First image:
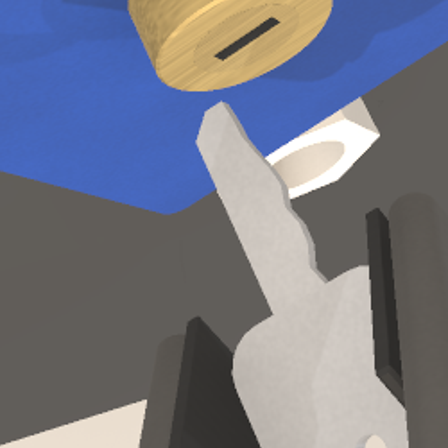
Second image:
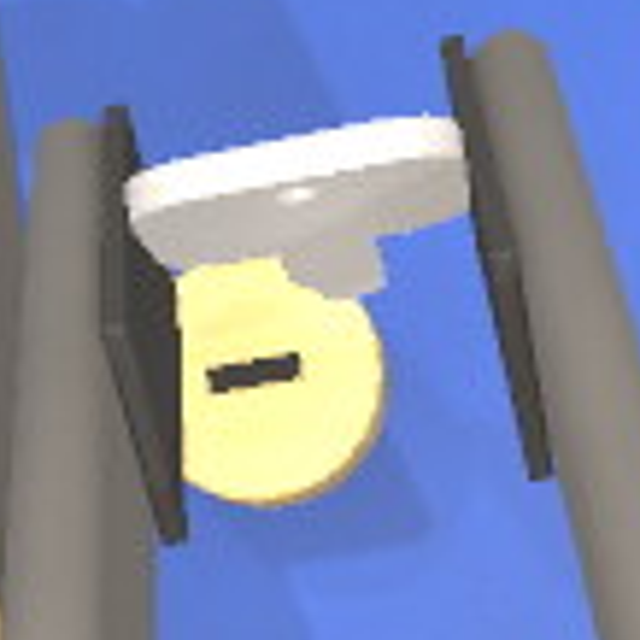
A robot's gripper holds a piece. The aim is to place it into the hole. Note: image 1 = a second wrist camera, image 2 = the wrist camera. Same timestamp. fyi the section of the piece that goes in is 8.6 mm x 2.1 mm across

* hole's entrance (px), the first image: [246, 38]
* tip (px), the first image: [217, 107]
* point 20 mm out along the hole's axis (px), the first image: [311, 171]
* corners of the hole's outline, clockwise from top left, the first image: [212, 55], [271, 16], [280, 21], [222, 60]
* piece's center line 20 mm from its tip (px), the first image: [278, 239]
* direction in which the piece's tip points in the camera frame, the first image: [-0.42, -0.83, 0.36]
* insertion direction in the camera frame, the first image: [-0.42, -0.82, 0.38]
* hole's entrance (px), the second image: [254, 373]
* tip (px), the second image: [341, 290]
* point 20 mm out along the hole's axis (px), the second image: [228, 346]
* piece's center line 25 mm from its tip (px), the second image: [319, 238]
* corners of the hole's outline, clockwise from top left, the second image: [205, 368], [299, 351], [304, 378], [209, 395]
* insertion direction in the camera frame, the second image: [0.17, 0.18, 0.97]
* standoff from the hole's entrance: 3.0 mm
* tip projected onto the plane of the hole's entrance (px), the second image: [343, 294]
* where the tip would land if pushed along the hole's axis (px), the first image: [208, 89]

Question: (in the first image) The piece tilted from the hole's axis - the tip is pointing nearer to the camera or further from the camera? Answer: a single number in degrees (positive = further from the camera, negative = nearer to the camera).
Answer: -1

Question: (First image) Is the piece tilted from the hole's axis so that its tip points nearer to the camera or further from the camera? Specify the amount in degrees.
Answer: nearer, 1°

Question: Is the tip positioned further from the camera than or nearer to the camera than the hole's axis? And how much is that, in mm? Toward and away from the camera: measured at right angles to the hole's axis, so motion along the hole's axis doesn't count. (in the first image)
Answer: further, 8.8 mm

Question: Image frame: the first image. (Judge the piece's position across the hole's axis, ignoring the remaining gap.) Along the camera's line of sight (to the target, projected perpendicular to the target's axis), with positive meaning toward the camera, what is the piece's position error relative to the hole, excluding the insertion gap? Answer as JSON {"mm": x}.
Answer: {"mm": -8.8}

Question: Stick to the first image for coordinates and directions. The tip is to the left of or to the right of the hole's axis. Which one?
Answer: left

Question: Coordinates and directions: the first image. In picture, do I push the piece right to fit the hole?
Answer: Yes

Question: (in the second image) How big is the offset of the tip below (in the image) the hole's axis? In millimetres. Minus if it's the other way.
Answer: -7.4

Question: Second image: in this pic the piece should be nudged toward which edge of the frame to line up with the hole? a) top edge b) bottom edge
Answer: b
